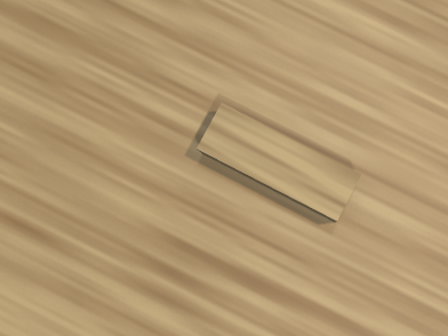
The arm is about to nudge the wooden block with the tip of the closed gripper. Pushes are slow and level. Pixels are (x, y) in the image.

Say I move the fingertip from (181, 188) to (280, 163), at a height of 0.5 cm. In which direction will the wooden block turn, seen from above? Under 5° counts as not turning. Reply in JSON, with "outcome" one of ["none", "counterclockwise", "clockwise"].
{"outcome": "clockwise"}
